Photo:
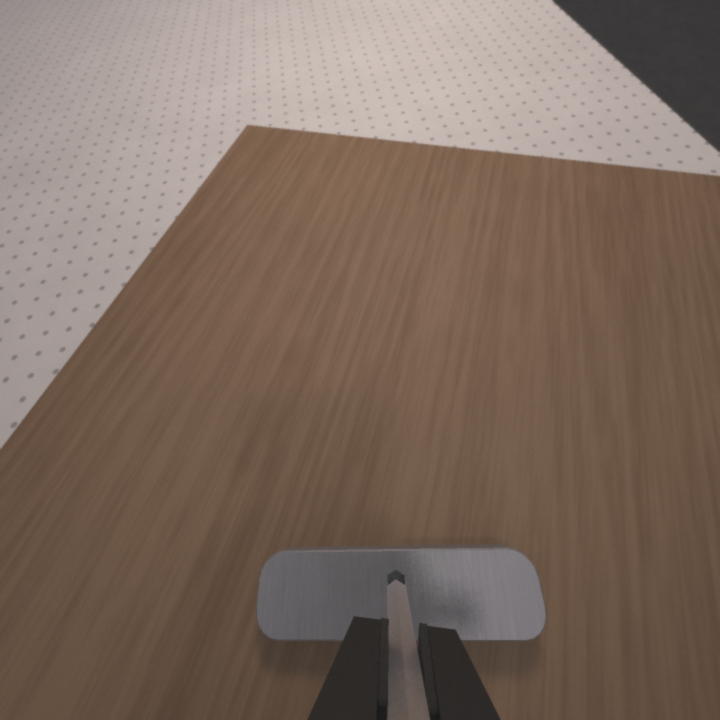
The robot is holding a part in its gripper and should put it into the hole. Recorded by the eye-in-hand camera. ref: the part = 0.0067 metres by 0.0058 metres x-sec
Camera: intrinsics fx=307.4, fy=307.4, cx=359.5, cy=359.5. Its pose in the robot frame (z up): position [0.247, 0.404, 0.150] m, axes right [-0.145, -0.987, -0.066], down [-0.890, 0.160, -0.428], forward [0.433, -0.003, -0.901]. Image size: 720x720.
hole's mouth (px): (396, 581)
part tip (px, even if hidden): (396, 591)
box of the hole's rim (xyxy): [387, 570, 405, 593]
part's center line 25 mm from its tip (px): (400, 628)
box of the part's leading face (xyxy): [388, 581, 405, 602]
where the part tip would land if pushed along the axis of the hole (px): (394, 577)
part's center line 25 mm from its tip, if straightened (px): (401, 618)
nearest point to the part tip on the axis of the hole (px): (399, 596)
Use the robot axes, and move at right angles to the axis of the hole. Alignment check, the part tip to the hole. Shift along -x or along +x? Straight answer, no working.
-x
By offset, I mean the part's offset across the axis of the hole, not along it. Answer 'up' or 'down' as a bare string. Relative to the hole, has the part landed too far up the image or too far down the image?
up
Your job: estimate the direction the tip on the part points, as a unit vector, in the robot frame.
[0.08, -0.02, -1.00]
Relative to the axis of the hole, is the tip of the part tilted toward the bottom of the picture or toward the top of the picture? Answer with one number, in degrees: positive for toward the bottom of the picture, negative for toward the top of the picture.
-4.5
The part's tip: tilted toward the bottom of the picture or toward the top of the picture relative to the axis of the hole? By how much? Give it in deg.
4.5° up
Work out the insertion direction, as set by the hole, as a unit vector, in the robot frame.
[0.00, 0.00, -1.00]
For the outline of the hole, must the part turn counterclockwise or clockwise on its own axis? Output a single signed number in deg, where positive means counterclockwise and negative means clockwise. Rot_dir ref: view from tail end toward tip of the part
-1.7
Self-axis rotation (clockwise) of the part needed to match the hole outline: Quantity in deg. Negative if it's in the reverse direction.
1.7
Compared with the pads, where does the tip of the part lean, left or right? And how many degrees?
0.1° right
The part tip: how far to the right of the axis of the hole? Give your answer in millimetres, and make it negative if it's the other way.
-1
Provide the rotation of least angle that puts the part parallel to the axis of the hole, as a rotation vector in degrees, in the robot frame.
[1, 4, 0]
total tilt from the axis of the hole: 4.5°
